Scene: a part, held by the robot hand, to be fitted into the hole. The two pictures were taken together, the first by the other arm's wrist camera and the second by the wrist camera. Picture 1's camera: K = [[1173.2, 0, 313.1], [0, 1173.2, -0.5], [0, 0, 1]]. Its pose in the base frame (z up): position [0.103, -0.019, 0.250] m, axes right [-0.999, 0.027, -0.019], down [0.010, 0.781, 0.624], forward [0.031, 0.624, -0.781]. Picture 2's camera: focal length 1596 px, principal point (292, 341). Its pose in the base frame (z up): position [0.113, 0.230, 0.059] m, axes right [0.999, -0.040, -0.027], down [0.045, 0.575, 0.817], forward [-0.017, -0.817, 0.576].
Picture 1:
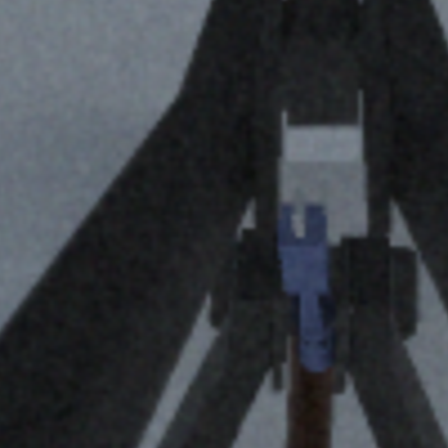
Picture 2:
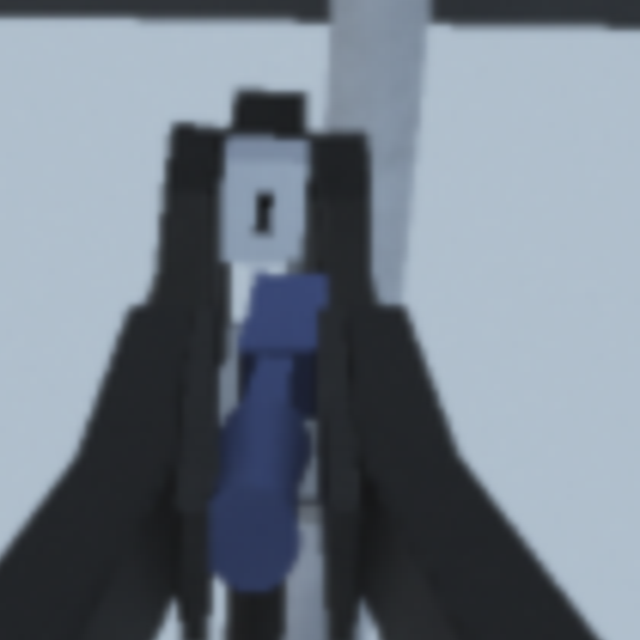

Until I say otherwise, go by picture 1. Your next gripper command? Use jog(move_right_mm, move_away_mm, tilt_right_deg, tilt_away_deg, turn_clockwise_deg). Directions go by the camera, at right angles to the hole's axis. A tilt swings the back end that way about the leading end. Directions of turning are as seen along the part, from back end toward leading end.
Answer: jog(3.4, -2.3, -4, 0, 2)
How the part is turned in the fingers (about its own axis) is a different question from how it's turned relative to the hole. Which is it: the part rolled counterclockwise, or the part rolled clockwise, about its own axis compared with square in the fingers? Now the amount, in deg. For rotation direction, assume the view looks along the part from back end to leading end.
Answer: Can't tell exactly from this view: probably between 22° clockwise and 14° counterclockwise. A closer look or another angle would help.
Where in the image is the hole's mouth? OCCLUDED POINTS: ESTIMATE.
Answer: (322, 123)
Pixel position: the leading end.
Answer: (297, 201)
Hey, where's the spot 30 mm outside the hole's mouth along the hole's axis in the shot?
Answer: (322, 252)
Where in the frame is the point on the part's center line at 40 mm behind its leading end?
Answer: (317, 340)
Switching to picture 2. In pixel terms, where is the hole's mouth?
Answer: (263, 214)
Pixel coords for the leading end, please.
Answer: (294, 280)
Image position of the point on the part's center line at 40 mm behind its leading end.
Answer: (251, 524)
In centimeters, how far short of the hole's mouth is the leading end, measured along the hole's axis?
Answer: 2.0 cm
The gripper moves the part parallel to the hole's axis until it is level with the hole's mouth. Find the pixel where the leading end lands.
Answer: (297, 196)
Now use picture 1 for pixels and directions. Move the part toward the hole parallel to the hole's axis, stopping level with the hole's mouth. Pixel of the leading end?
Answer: (295, 110)
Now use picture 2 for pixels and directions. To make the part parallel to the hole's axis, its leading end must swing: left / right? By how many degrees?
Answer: Left, 4°
